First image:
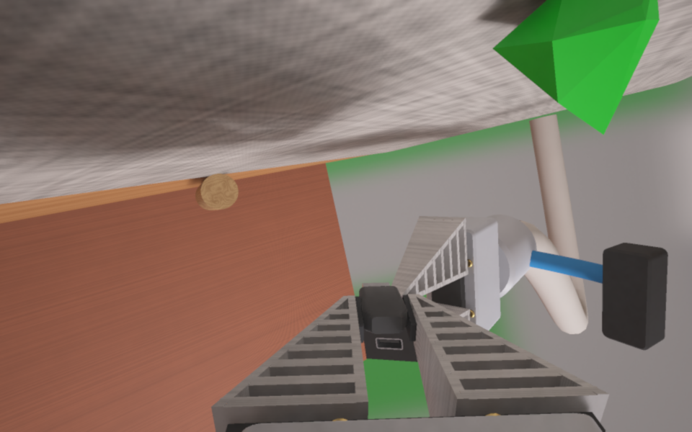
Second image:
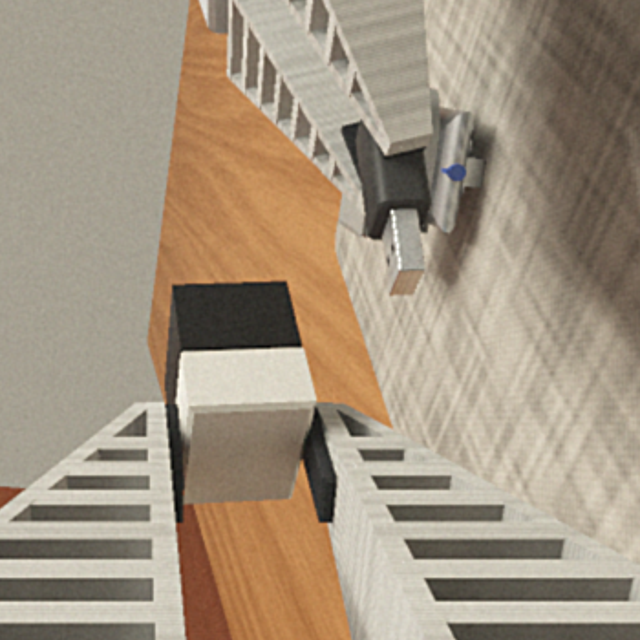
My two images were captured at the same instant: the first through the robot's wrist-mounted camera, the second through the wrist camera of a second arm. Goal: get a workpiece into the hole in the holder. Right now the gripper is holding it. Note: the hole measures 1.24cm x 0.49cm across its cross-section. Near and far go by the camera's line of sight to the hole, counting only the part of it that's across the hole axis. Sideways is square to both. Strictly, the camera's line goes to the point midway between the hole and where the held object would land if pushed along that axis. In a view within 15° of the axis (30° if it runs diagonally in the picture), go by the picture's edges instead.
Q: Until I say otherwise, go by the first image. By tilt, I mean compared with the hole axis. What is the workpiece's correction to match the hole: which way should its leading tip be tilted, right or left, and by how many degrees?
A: Right, 16 degrees

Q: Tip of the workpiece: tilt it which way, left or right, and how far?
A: 16° to the right

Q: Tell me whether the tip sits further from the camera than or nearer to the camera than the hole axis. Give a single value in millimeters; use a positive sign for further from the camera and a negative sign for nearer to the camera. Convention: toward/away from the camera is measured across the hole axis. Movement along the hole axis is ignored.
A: -30.3

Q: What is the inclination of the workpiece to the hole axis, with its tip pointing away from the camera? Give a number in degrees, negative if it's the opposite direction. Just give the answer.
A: +13

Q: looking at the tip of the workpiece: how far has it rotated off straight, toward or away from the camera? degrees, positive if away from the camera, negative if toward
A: +13°

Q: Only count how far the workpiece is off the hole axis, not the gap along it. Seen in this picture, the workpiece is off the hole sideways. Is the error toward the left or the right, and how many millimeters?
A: Toward the left, 16.6 mm

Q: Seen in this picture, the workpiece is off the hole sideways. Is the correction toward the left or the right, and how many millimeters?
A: Toward the right, 16.6 mm

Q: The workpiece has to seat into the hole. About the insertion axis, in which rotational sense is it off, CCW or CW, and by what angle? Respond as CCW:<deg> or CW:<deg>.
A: CW:7

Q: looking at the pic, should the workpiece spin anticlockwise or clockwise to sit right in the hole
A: anticlockwise
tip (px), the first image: [375, 287]
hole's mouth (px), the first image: [389, 343]
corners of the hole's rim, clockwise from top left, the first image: [376, 338], [401, 339], [402, 348], [377, 347]
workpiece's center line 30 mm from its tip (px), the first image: [383, 314]
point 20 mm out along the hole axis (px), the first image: [379, 368]
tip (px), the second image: [407, 283]
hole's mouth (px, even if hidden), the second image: [222, 334]
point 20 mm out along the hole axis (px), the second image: [207, 249]
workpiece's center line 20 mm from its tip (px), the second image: [393, 184]
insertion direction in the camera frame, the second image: [0.07, 0.68, -0.73]
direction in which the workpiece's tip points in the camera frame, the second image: [0.00, 0.89, -0.46]
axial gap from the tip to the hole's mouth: 10.2 mm
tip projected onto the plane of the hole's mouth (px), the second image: [423, 327]
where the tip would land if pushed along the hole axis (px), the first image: [380, 278]
